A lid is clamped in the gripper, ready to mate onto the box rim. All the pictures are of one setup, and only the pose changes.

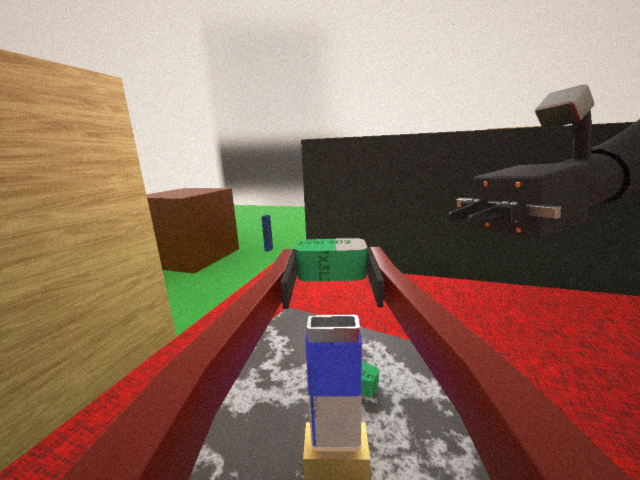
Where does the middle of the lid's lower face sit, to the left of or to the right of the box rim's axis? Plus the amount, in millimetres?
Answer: 0.0 mm

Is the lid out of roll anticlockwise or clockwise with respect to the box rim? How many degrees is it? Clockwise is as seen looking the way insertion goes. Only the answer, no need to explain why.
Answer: 0.0°

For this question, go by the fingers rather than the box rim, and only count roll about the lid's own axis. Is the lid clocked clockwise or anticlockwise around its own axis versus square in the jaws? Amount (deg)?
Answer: 0.0°

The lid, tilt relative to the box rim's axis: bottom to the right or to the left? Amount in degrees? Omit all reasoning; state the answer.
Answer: 0.0°

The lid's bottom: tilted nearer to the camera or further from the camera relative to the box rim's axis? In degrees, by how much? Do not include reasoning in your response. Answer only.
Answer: 0.0°

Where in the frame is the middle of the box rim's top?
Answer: (333, 321)

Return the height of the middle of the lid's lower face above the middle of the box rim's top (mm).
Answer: 28.0 mm

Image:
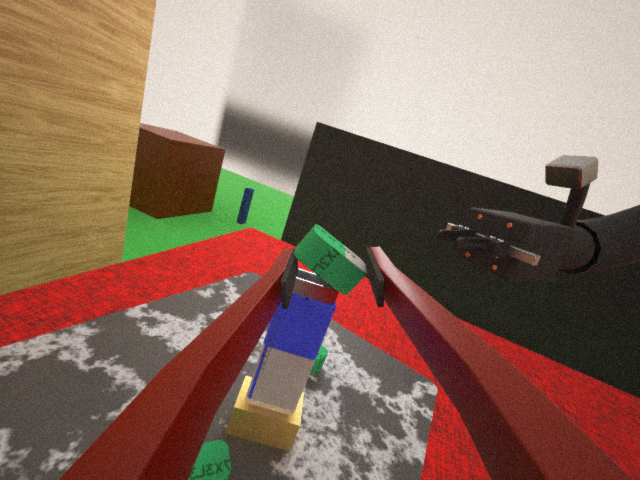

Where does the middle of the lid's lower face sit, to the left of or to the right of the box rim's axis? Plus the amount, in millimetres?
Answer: Right, 1.7 mm

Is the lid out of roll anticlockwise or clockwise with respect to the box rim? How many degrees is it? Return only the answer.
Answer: Anticlockwise, 0.2°

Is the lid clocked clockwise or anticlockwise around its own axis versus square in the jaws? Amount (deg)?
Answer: Anticlockwise, 0.1°

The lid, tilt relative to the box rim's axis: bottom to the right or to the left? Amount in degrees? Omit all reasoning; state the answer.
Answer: Left, 20.9°

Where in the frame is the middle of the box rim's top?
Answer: (314, 278)

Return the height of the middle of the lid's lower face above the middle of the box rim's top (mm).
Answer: 6.4 mm

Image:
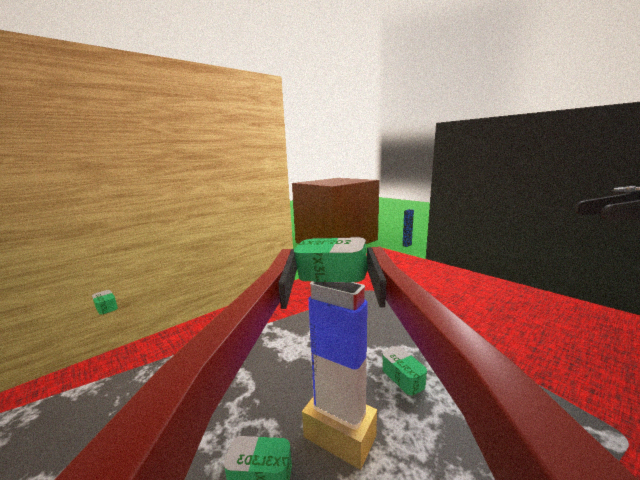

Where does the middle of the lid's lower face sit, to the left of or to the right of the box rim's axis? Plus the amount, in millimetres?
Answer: Left, 1.8 mm

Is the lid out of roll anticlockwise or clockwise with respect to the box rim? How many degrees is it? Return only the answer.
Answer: Anticlockwise, 14.6°

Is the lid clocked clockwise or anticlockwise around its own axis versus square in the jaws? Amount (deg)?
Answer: Clockwise, 15.1°

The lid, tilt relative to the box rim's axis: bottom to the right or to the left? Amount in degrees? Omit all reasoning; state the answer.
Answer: Right, 5.6°

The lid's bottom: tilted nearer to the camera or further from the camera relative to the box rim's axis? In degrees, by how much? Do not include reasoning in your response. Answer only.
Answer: Further, 3.3°

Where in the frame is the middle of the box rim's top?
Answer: (336, 284)

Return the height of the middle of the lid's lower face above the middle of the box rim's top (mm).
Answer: 7.1 mm

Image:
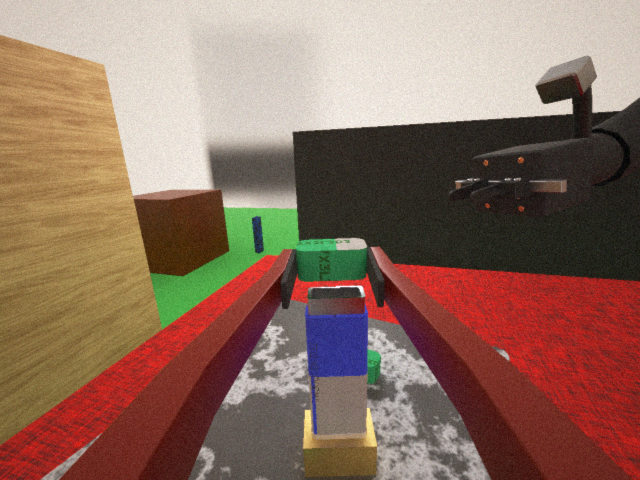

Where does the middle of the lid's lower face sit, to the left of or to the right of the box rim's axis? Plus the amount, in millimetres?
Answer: Left, 1.7 mm

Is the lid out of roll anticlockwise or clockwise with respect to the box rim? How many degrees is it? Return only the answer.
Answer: Anticlockwise, 0.2°

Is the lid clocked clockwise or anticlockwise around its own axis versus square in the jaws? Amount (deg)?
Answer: Anticlockwise, 2.1°

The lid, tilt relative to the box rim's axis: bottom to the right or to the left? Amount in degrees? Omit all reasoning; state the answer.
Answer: 0.0°

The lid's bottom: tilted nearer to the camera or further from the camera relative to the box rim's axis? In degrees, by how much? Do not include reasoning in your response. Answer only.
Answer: 0.0°

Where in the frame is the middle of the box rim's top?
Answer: (335, 292)

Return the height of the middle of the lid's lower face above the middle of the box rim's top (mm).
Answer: 6.1 mm

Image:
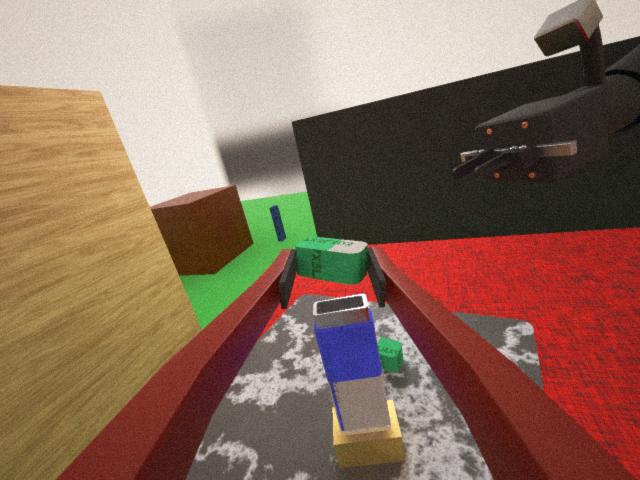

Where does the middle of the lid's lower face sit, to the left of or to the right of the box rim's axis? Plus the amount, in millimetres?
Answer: Left, 0.7 mm

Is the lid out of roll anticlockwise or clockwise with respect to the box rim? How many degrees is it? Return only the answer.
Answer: Clockwise, 24.0°

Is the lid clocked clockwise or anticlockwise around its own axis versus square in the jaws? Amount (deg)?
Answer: Clockwise, 24.0°

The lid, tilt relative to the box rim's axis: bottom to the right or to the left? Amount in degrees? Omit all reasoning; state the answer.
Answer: Left, 9.9°

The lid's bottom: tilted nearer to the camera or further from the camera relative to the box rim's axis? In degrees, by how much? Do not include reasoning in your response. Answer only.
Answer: Nearer, 3.0°

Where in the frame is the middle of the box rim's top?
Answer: (339, 304)

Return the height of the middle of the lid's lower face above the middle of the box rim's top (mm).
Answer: 14.8 mm

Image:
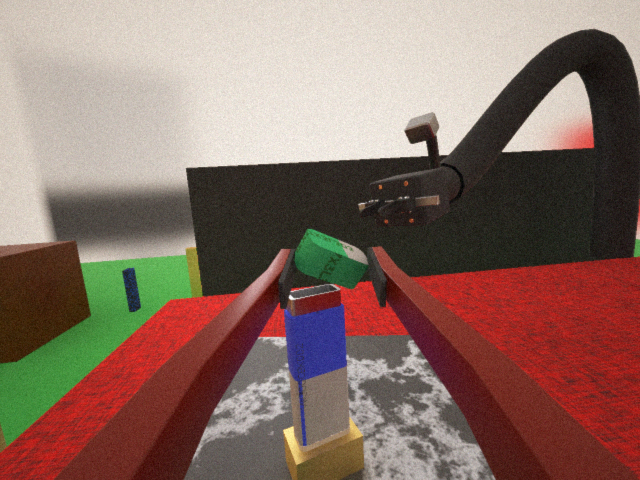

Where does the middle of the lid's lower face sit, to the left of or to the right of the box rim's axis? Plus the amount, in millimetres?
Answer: Right, 6.3 mm

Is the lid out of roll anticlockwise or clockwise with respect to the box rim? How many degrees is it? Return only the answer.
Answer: Clockwise, 6.7°

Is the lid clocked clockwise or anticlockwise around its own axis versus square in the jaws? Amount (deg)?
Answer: Anticlockwise, 15.9°

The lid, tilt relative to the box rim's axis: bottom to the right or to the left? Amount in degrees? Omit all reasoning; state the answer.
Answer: Left, 31.0°

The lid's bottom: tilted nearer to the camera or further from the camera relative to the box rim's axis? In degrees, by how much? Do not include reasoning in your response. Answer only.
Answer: Further, 12.2°

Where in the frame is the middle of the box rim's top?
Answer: (312, 291)

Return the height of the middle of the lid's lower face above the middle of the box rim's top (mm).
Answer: 10.3 mm

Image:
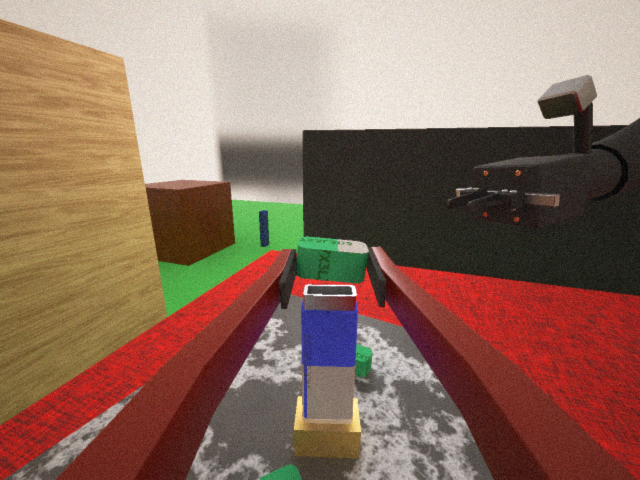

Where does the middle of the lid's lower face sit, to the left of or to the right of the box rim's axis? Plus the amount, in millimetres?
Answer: Left, 0.1 mm

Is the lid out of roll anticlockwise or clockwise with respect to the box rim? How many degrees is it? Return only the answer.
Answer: 0.0°

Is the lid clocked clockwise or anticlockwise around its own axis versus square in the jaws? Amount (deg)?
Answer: 0.0°

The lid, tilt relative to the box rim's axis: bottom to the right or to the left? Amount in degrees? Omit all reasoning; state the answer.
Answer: Left, 4.6°

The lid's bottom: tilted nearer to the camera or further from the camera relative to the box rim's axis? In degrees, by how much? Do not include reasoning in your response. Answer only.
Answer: 0.0°

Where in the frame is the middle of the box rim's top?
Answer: (329, 290)

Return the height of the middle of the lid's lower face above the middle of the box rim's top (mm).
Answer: 11.3 mm
